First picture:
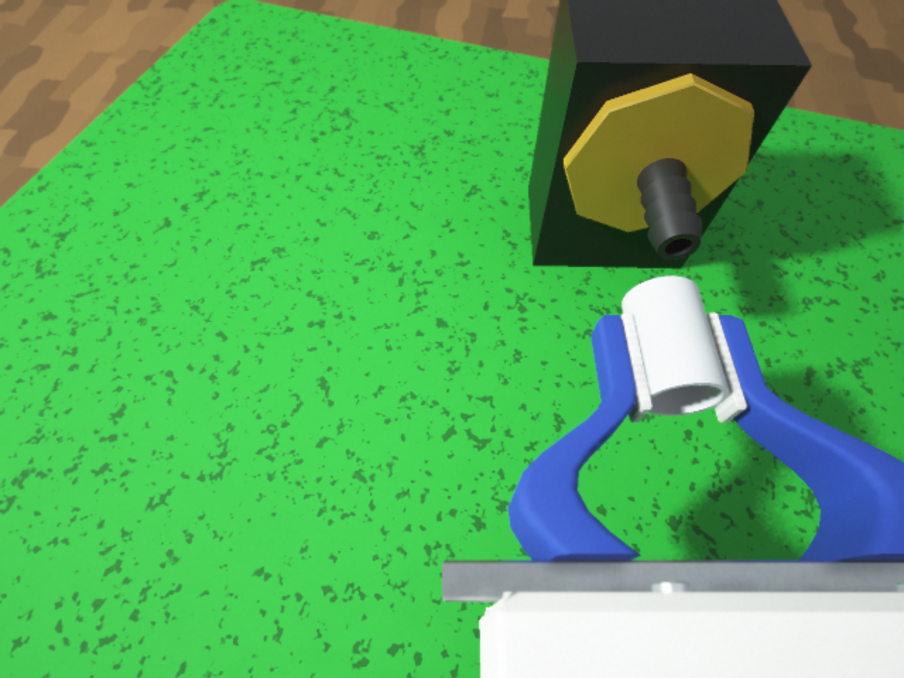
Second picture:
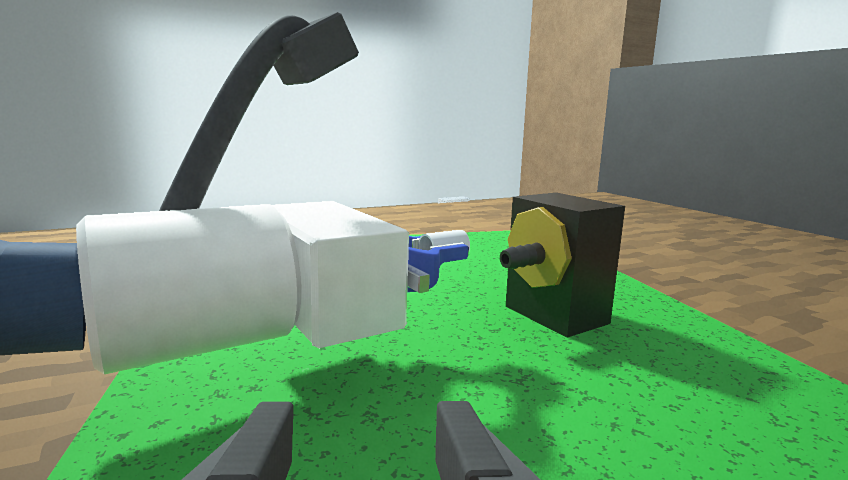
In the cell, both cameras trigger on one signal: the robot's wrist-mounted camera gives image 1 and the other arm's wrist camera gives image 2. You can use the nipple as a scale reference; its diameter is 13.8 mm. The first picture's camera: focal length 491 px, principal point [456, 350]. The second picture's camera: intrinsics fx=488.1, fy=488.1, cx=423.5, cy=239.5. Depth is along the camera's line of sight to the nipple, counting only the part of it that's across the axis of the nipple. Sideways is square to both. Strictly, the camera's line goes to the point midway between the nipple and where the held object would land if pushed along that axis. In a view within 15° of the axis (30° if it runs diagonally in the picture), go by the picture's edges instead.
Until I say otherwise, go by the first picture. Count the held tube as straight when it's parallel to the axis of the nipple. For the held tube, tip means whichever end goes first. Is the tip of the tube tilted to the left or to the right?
The tip is tilted to the left.
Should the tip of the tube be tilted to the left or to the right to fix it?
The tip should be tilted to the right.
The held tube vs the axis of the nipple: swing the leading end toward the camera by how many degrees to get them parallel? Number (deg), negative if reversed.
0
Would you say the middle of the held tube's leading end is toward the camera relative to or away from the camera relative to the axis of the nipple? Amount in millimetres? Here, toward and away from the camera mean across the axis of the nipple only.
14.5 mm toward
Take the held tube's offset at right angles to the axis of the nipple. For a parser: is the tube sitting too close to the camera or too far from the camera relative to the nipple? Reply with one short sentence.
It is too close to the camera.
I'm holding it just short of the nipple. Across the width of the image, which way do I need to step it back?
To the right.
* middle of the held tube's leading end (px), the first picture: [658, 297]
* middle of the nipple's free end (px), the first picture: [678, 247]
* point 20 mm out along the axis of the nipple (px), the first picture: [694, 309]
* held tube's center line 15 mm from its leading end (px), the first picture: [673, 354]
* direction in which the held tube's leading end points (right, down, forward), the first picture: [0.00, -0.87, 0.50]
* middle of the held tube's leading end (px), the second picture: [461, 243]
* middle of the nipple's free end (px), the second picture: [505, 259]
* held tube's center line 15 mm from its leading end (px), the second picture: [441, 246]
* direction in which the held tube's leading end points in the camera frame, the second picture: [0.83, -0.10, 0.54]
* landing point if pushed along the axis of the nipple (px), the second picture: [492, 238]
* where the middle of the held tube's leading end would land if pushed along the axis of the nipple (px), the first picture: [642, 220]
